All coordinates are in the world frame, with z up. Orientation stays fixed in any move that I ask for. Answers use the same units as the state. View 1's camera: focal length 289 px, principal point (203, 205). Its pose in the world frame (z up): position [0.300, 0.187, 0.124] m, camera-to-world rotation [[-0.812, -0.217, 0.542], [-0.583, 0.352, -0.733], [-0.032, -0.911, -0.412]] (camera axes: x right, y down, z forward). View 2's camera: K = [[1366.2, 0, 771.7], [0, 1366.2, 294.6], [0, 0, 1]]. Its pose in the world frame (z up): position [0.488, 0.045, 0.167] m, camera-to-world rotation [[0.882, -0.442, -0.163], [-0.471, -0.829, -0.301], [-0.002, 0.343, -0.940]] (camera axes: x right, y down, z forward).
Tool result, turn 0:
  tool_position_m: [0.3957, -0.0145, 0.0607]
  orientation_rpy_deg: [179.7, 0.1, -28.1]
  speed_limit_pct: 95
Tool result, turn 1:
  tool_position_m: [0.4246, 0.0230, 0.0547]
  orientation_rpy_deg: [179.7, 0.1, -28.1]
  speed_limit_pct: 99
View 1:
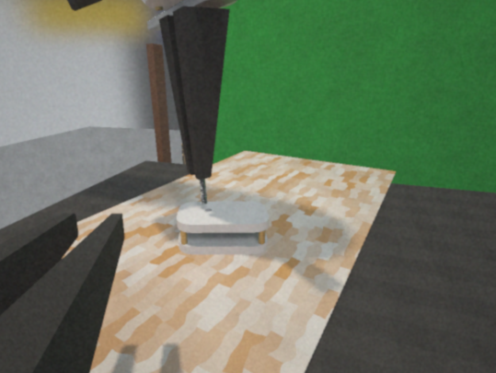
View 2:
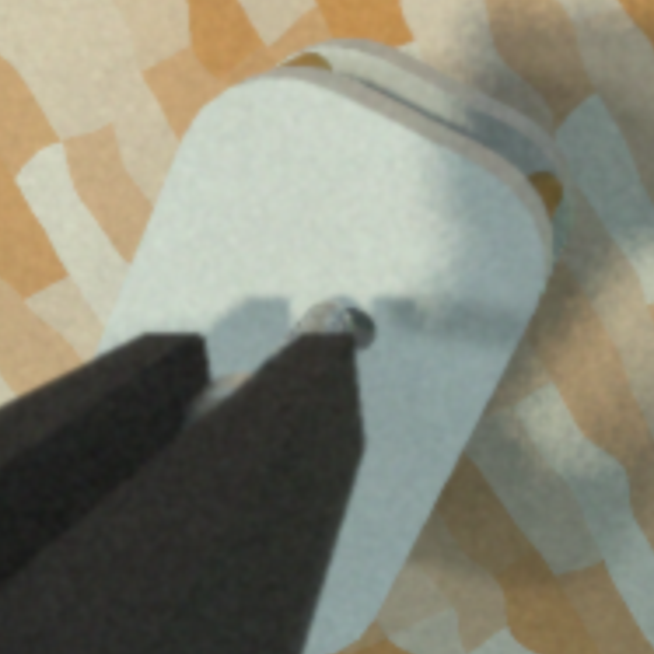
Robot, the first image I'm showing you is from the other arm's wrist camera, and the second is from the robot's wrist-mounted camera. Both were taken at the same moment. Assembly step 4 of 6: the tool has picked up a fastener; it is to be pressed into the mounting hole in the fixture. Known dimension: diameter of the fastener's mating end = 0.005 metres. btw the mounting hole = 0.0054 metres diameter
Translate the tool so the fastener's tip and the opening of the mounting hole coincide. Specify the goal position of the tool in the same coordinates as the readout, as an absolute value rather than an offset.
[0.4231, 0.0199, 0.0482]

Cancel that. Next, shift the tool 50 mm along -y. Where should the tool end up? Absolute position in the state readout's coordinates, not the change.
[0.4246, -0.0270, 0.0547]

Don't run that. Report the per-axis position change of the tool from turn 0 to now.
[0.0289, 0.0375, -0.0060]
